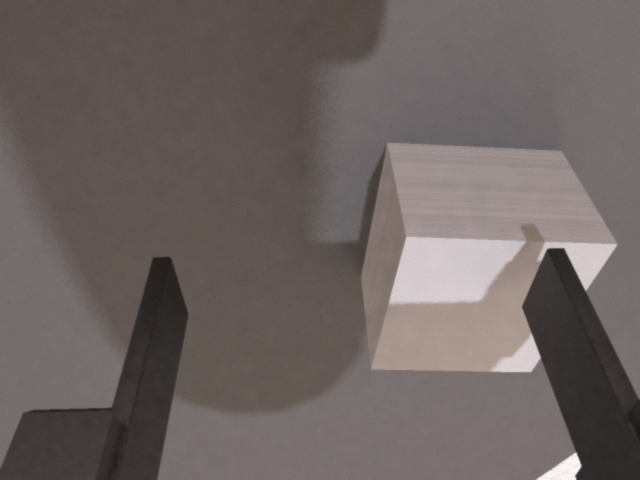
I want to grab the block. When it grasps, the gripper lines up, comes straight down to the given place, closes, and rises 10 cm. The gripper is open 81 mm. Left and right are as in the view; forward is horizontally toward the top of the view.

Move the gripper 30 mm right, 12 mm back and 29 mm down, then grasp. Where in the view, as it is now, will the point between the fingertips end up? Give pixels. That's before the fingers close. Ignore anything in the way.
(450, 229)

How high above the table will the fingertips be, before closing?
15 mm

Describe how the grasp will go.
It's held firmly, and lifts cleanly.
